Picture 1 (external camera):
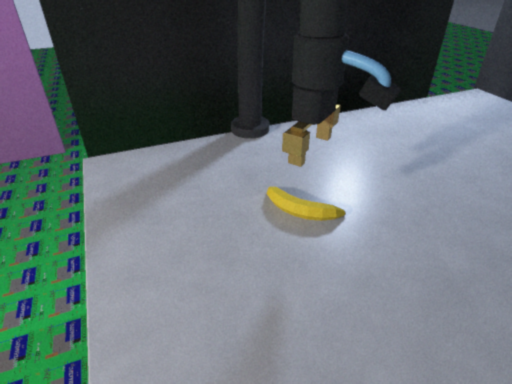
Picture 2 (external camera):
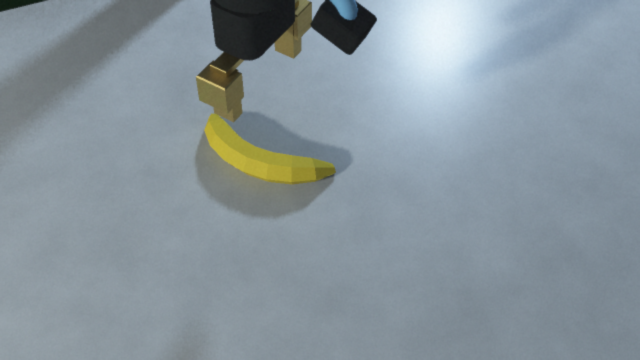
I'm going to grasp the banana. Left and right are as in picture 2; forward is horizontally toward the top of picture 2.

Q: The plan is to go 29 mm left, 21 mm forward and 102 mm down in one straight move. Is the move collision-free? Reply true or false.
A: true
